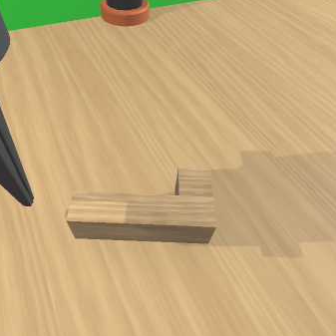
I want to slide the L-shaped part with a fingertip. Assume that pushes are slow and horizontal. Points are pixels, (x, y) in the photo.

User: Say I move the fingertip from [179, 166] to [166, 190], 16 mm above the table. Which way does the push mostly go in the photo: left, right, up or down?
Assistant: down

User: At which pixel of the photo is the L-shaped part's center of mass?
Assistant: [153, 212]

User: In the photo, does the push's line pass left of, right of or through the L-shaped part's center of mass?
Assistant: Through it

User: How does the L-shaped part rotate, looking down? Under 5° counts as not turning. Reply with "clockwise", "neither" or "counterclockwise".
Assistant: neither
